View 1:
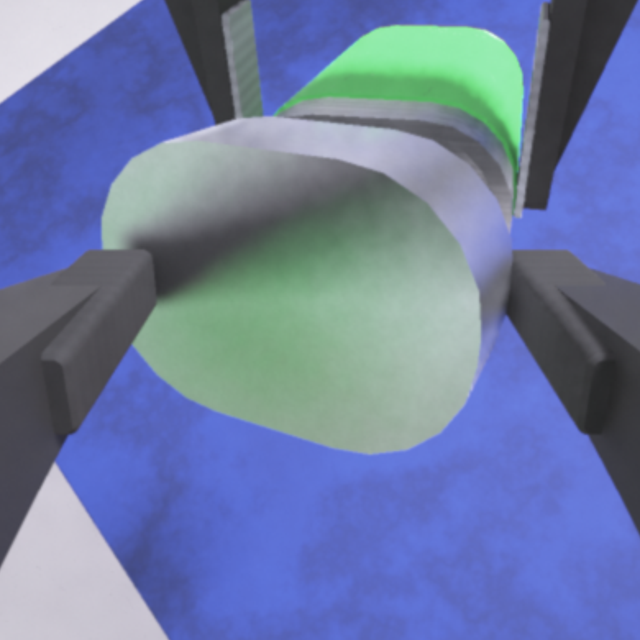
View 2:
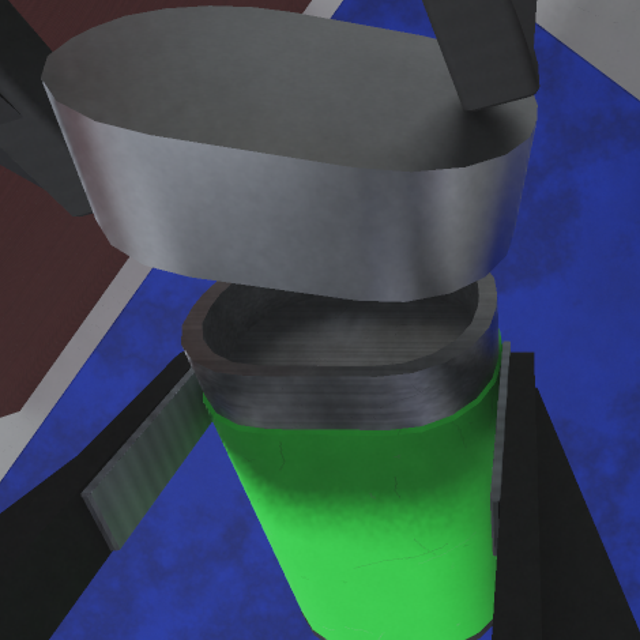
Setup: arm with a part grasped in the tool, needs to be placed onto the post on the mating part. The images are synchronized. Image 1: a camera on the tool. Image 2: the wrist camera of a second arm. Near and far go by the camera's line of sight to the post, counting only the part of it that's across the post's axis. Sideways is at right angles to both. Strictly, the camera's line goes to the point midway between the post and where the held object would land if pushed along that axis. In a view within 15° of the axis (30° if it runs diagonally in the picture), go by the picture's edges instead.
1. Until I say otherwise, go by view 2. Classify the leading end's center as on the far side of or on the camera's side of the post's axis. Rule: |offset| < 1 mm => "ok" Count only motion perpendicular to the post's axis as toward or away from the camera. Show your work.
View 2: leading end at (325,197), post at (346,300)
View 1: leading end at (328,255), post at (365,215)
Let g be the gap along the axis, d the offset away from view 2's camera, and s the offset to the right in view 2
s ≈ 0.4 mm
In view 2 it looks 14.8 mm out along the axis: 0.82 g + 0.57 d = 14.8
In view 1 it looks -2.1 mm across the axis (right is positive): 0.73 d - 0.68 s = -2.1
Solving: g = 19.8 mm, d = -2.5 mm
Final answer: camera's side
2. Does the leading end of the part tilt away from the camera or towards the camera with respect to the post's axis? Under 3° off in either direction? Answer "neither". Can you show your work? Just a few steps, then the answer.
Leading end at (325,197)
10 mm back along its center line: (320,132)
If it were straight, that would be at (309,128)
The difference has a component of 4.2 px towards the camera
At about 2.58 px/mm, that's 4.2 / 2.58 = 1.6 mm
Its rear end leans asin(1.6 / 10) = 9° that way, so its leading end points away from the camera
Final answer: away
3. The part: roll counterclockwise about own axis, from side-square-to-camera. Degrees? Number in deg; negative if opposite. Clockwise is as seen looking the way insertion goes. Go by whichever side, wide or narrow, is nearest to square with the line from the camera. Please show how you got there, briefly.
Across its leading end, its midline runs from (124,166) to (514,226)
Square to the camera, that would run from (98,201) to (507,194)
So it's rolled about 18° clockwise
Final answer: -18
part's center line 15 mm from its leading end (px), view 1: (279,294)
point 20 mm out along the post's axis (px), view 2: (320,189)
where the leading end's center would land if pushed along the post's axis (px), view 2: (350,308)
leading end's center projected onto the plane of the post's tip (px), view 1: (357,204)
